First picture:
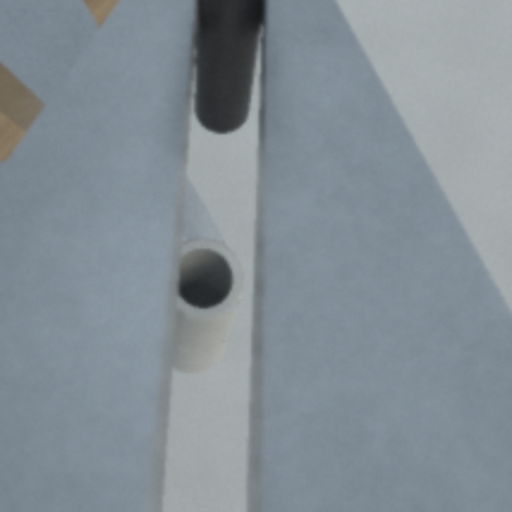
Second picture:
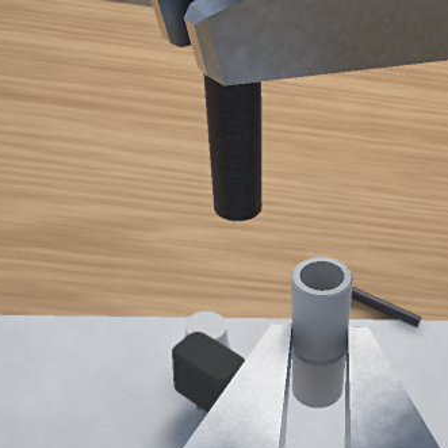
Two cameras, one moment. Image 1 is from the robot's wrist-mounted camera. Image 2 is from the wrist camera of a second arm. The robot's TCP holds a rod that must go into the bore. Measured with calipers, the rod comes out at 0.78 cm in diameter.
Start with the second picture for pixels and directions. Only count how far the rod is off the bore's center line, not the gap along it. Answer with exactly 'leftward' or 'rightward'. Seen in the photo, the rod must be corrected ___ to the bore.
rightward
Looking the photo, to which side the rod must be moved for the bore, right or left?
Right
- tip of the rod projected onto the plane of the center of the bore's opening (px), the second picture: [246, 307]
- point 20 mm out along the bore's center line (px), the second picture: [325, 189]
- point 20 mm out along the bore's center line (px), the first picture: [212, 234]
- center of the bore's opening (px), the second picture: [322, 275]
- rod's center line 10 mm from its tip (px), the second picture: [235, 151]
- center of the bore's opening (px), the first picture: [203, 277]
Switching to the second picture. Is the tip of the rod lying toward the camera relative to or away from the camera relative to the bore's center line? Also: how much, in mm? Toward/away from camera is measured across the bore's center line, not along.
toward, 8.9 mm
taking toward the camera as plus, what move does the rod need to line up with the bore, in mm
-8.9 mm
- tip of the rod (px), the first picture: [221, 107]
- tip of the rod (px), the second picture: [238, 206]
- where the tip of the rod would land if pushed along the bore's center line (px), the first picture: [211, 168]
